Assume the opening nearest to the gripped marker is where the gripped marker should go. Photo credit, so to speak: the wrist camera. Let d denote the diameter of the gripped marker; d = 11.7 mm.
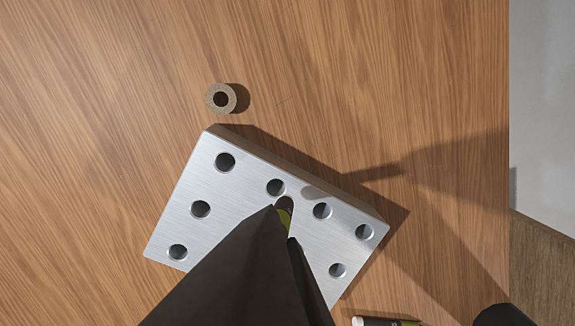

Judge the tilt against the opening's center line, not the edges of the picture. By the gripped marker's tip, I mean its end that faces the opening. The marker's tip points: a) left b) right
b

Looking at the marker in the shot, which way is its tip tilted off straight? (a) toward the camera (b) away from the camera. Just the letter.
b

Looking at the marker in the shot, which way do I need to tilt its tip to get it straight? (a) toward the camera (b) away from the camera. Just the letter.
a

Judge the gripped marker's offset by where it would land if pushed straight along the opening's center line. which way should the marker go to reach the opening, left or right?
left

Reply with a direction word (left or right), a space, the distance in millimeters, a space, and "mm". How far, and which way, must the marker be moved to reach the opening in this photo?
left 6 mm

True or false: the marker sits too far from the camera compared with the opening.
True

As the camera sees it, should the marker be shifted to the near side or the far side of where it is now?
the near side
